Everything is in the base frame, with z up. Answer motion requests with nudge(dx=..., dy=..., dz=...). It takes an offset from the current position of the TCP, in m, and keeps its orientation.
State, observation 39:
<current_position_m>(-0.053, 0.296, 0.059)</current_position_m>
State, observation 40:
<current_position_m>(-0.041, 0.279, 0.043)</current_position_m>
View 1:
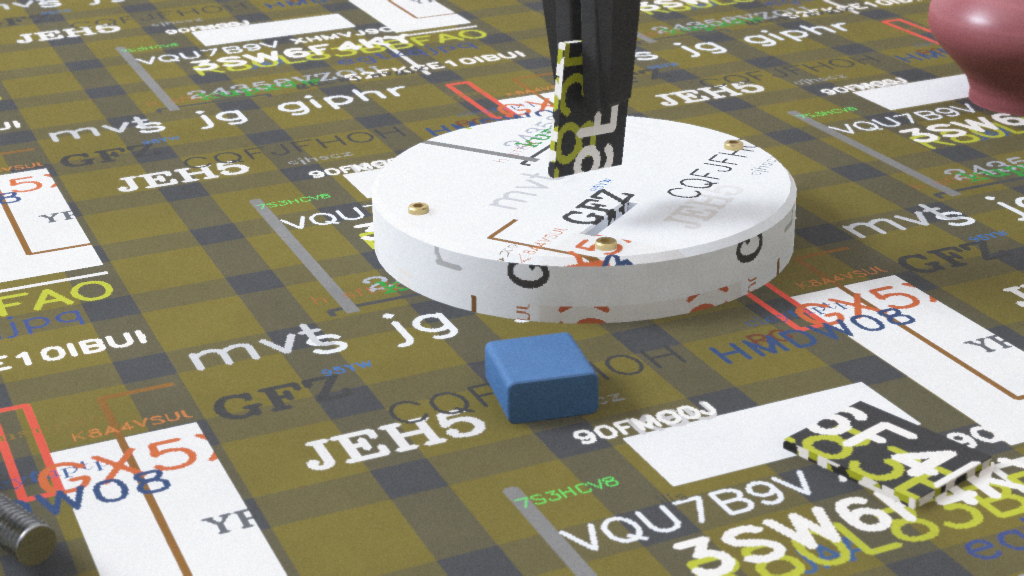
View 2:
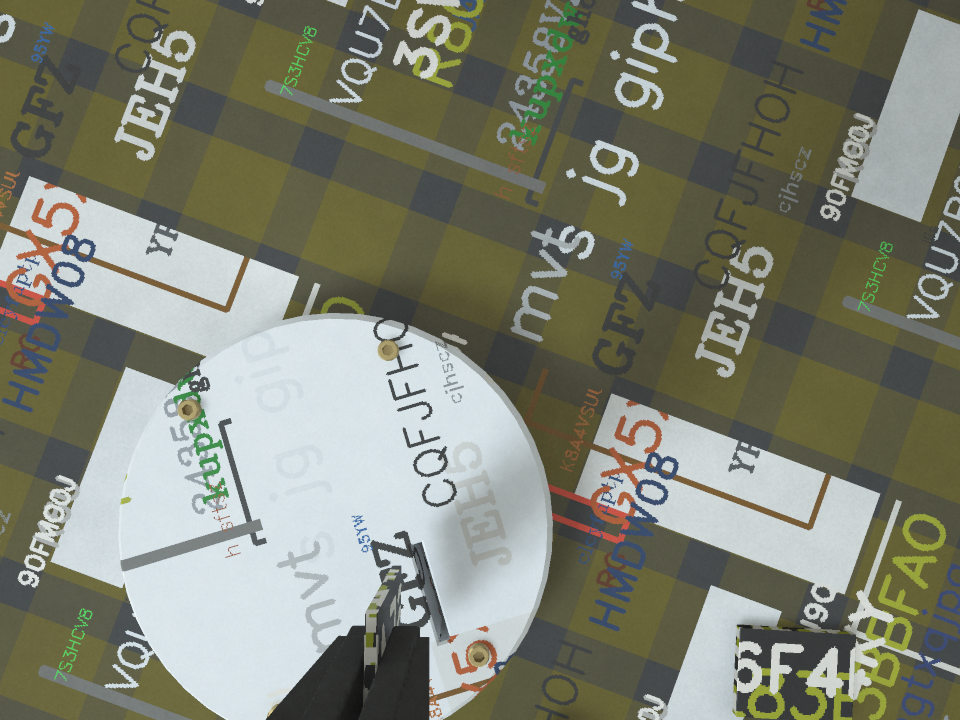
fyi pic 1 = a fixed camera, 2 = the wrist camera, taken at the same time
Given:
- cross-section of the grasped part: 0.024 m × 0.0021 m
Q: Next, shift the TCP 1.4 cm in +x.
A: nudge(dx=0.014, dy=0.000, dz=0.000)
